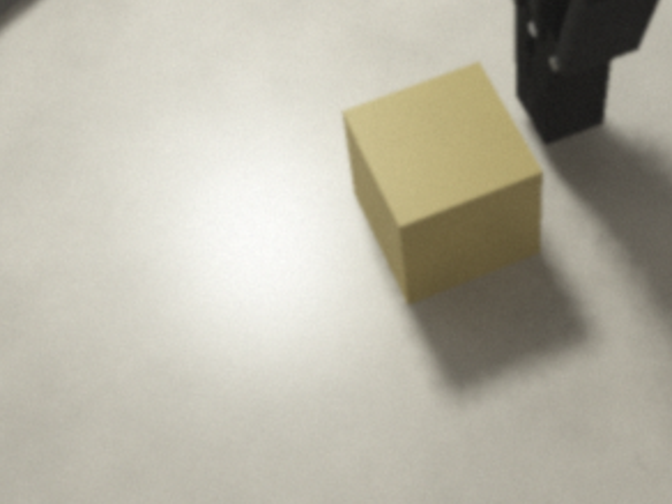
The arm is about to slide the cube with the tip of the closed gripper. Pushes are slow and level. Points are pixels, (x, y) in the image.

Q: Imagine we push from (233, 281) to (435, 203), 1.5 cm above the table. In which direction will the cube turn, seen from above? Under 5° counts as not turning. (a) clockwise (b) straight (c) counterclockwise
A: b
